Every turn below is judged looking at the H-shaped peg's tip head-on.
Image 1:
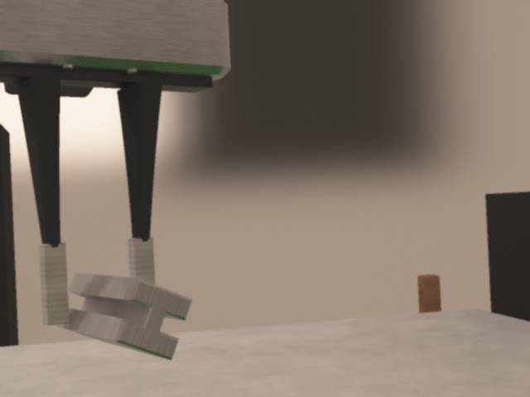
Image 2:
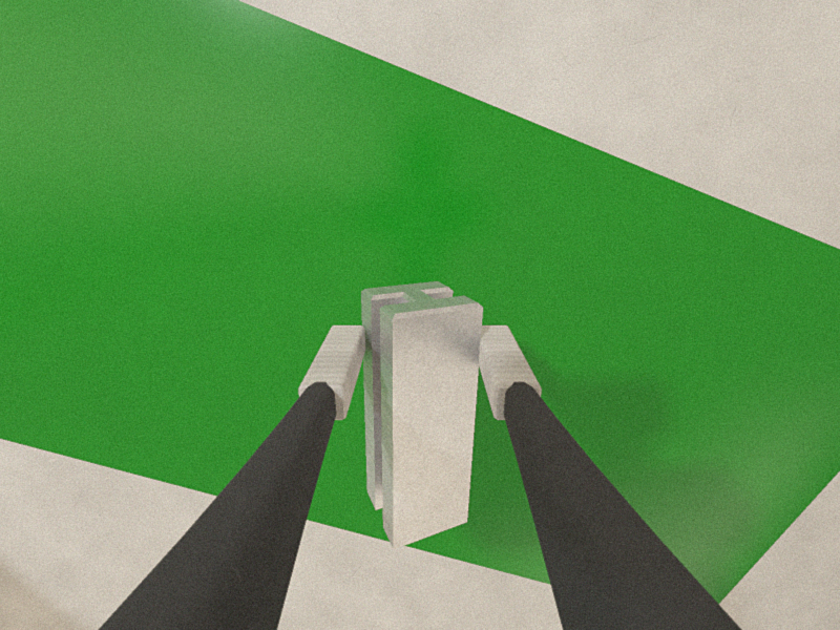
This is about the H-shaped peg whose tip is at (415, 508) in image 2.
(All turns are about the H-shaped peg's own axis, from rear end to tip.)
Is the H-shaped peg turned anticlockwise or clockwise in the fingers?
clockwise
